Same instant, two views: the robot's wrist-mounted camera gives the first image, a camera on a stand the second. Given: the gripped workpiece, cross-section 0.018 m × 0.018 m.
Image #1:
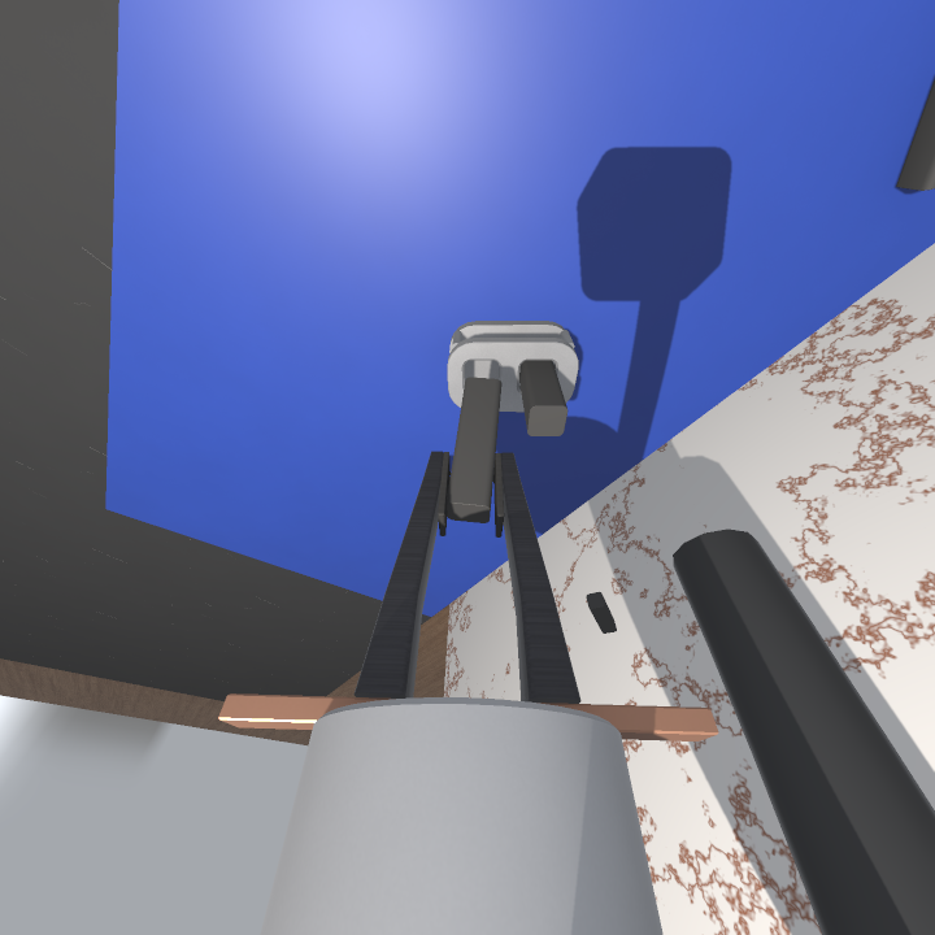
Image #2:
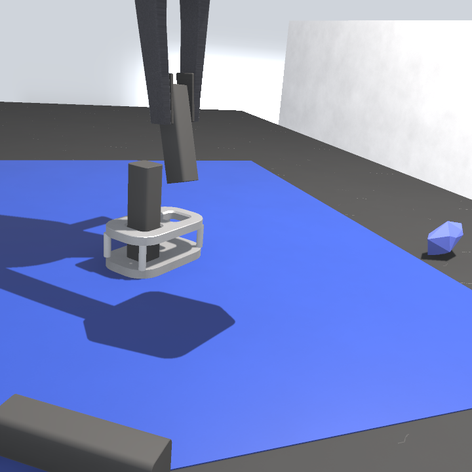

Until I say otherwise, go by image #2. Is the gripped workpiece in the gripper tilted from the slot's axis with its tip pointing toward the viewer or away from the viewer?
Toward

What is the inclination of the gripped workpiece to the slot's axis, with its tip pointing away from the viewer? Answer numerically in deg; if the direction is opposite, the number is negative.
-15.2

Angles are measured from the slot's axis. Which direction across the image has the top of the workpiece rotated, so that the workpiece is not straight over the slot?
Left

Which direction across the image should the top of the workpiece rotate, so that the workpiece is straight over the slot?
Right

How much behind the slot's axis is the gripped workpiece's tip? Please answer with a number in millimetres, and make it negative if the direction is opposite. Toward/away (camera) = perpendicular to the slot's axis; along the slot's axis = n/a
-5.5

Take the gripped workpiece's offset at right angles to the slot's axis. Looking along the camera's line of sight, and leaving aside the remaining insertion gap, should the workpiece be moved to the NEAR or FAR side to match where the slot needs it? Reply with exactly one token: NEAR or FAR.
FAR
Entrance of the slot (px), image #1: (481, 377)
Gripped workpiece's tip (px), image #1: (483, 390)
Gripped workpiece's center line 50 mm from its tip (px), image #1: (472, 476)
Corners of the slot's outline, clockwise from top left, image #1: (464, 361), (499, 361), (498, 392), (464, 392)
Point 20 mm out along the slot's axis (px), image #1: (481, 395)
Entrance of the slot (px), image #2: (173, 216)
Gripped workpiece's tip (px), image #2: (182, 182)
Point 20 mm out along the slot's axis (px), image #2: (174, 190)
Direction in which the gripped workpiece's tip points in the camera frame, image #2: [0.11, 0.99, 0.09]
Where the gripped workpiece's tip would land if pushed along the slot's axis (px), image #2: (181, 218)
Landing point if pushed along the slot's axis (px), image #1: (482, 364)

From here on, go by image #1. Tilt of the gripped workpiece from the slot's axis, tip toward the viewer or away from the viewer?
Toward
